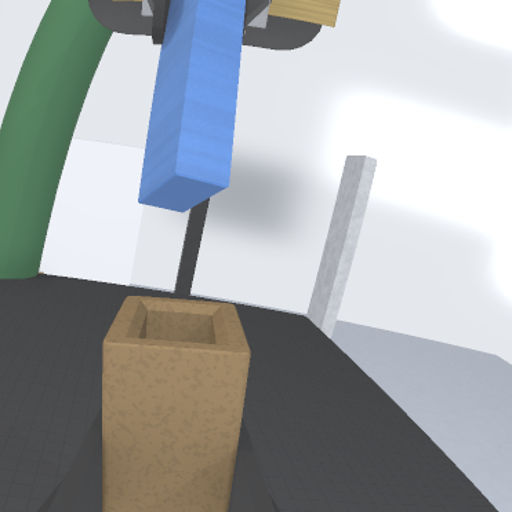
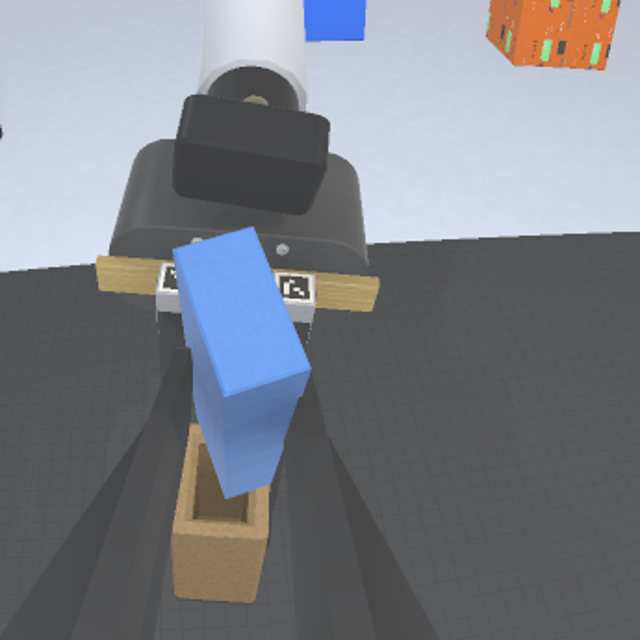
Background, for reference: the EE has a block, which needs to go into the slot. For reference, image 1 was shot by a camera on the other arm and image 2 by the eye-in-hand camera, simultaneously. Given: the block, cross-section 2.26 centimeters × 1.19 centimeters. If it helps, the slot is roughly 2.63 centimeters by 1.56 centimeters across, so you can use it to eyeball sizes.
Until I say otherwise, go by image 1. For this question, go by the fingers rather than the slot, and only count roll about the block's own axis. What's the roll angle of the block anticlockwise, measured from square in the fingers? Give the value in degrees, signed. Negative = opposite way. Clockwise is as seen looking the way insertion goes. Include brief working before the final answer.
Across its tip, its midline runs from (156, 190) to (202, 201)
Square in the fingers, that would run from (154, 193) to (205, 198)
So it's rolled about 22° anticlockwise
So: 22
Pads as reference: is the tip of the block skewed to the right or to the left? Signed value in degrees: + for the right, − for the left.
0
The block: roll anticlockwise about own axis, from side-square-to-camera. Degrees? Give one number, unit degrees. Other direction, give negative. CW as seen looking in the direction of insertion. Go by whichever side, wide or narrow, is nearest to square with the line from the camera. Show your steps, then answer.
Across its tip, its midline runs from (156, 190) to (202, 201)
Square to the camera, that would run from (154, 193) to (205, 198)
So it's rolled about 21° anticlockwise
So: 21
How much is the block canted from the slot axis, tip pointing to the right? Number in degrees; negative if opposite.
-1
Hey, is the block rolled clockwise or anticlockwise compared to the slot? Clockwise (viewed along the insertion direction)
anticlockwise
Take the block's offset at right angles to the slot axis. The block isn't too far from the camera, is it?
Yes, it is.
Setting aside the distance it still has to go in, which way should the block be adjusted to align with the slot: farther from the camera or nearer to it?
Nearer
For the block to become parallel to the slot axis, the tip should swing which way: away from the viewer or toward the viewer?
away
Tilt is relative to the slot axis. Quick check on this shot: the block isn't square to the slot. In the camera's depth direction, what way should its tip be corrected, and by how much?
Away from the camera, 21°
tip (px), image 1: (180, 195)
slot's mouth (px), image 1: (179, 319)
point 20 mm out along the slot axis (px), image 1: (187, 226)
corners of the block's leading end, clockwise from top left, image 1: (139, 203), (176, 174), (226, 188), (183, 212)
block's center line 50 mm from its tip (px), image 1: (201, 20)
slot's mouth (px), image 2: (222, 478)
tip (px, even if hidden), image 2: (233, 450)
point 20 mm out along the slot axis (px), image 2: (225, 438)
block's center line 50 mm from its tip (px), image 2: (235, 389)
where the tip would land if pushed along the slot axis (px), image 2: (228, 501)
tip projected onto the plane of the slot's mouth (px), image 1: (170, 309)
